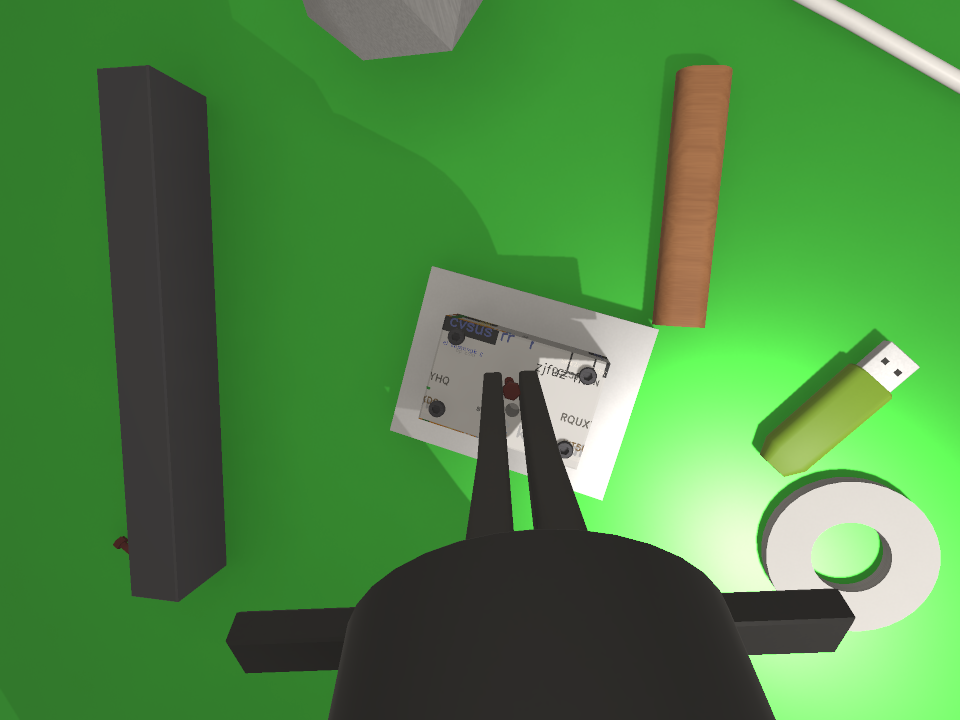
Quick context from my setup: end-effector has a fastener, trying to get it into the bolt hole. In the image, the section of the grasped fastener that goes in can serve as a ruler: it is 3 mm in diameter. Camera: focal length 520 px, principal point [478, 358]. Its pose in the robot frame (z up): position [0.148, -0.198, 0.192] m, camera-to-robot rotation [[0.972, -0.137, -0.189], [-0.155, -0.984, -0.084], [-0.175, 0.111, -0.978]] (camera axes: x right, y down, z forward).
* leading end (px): [509, 381]
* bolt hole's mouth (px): [512, 410]
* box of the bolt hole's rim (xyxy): [505, 403, 519, 417]
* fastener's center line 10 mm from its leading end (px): [510, 386]
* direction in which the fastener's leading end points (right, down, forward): [0.02, -0.10, 0.99]

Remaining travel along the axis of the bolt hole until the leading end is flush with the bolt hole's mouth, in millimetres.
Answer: Can't tell exactly from nearly end-on: roughly 0 to 12 mm. A side view would settle it.
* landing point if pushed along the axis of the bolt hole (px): [509, 380]
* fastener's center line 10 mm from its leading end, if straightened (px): [504, 386]
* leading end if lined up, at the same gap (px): [511, 411]

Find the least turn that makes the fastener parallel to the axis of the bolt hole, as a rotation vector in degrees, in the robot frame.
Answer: [-1, -9, 0]

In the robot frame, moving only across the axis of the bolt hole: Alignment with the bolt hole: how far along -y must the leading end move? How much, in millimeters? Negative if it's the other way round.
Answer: +9.5

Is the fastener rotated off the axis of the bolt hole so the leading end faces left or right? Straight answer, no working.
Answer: left

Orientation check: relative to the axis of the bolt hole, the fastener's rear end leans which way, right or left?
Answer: right

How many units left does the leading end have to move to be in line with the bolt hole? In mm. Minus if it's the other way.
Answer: -0.9

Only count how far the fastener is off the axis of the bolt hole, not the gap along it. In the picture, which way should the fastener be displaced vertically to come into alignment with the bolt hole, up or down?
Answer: Down

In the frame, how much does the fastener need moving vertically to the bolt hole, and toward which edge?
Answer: 9.5 mm, toward the bottom edge

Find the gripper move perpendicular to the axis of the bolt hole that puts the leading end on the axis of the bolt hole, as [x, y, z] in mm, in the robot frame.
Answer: [-0.6, -9.5, 0.0]

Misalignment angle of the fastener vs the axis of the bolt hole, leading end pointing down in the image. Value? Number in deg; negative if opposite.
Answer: +1

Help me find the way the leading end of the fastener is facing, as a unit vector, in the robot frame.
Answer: [-0.15, 0.01, -0.99]
